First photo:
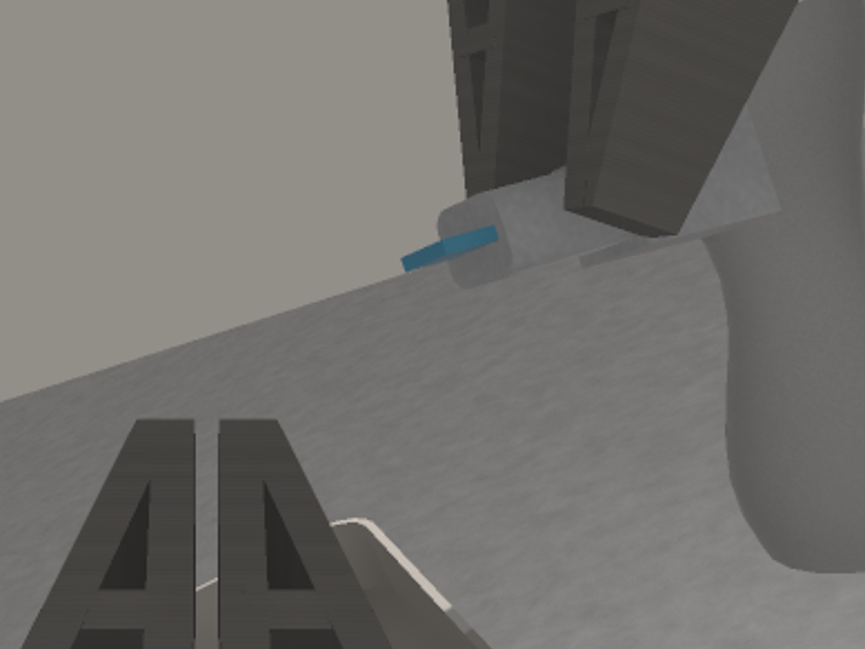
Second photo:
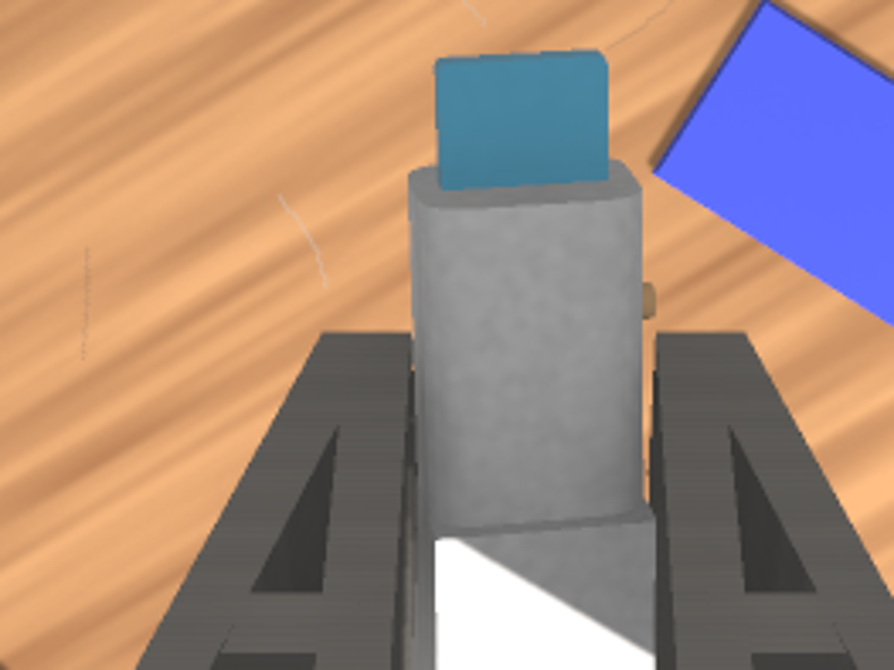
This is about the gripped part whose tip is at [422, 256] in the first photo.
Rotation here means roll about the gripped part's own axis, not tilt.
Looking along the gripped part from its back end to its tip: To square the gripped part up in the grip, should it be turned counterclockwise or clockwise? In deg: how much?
Counterclockwise, 9.5°
